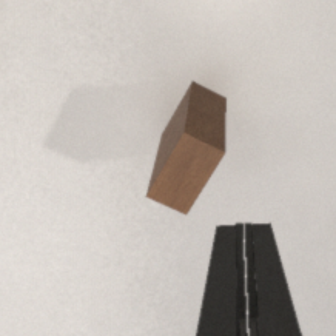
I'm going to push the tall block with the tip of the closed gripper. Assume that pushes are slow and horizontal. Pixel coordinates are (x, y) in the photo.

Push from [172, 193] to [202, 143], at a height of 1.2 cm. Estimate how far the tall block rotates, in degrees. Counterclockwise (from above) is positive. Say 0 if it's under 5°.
34
